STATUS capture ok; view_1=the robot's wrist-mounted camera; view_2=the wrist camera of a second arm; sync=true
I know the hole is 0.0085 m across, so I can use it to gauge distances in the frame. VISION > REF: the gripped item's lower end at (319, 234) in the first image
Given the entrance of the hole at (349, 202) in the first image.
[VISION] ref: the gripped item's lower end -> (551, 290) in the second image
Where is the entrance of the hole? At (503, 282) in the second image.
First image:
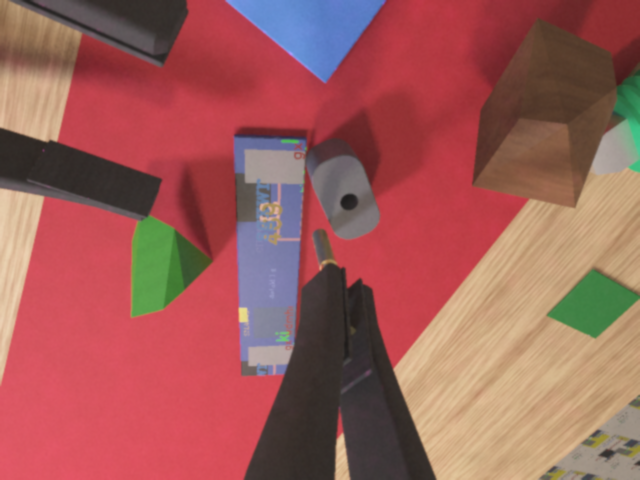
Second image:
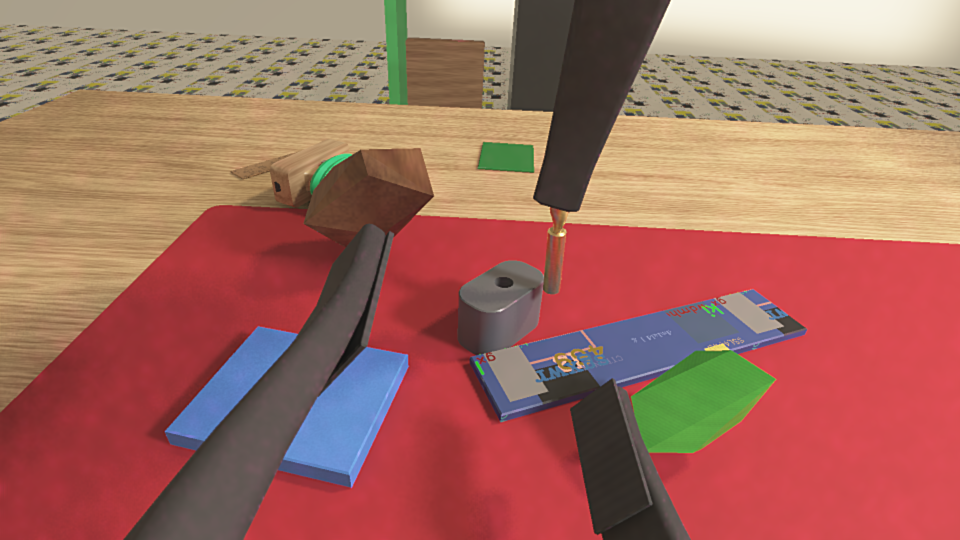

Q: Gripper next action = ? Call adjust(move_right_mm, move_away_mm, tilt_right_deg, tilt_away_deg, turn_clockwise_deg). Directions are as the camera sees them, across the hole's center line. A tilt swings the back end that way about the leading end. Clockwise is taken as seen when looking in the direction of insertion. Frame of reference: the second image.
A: adjust(-20.6, 2.4, 2, 2, 0)
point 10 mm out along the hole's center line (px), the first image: (353, 211)
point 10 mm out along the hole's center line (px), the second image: (505, 263)
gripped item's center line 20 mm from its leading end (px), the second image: (555, 251)
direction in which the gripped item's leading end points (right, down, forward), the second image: [0.01, 0.81, 0.59]
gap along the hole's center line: 0.3 mm
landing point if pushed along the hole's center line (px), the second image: (551, 291)
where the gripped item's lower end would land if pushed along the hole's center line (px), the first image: (319, 234)
